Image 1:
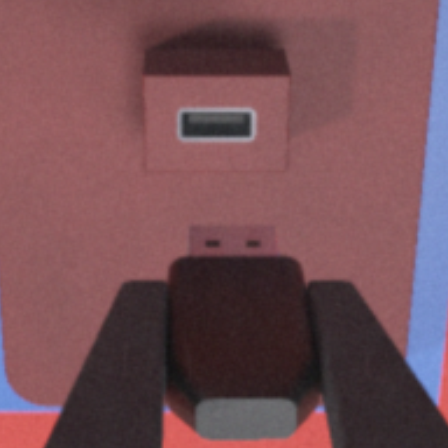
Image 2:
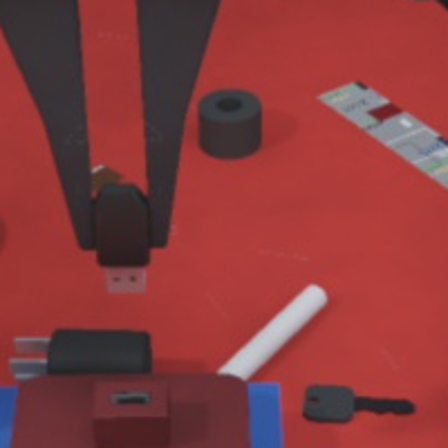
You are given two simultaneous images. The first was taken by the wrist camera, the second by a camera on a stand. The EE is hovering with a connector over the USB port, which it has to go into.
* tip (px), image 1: (231, 238)
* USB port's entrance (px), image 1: (216, 124)
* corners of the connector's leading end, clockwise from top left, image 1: (187, 224), (275, 224), (274, 253), (187, 253)
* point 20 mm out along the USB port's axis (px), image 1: (219, 167)
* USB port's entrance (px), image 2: (131, 398)
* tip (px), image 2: (126, 288)
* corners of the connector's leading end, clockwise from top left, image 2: (107, 283), (144, 283), (144, 292), (107, 293)
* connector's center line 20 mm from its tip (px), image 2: (122, 240)
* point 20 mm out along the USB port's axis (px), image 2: (127, 353)
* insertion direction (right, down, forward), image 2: [0.07, 0.79, 0.61]
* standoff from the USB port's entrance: 47.3 mm
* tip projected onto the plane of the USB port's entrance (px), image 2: (133, 397)
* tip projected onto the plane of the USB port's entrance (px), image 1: (221, 121)

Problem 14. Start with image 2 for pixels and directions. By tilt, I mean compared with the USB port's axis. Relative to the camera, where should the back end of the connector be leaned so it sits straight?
Away from the camera

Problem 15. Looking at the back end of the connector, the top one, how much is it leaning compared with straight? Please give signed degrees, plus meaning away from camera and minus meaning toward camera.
-2.8°

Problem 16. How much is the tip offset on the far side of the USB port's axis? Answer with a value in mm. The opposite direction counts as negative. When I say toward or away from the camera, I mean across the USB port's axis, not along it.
+0.5

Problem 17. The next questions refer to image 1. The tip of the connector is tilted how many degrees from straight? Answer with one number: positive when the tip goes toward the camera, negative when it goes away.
+2.8°
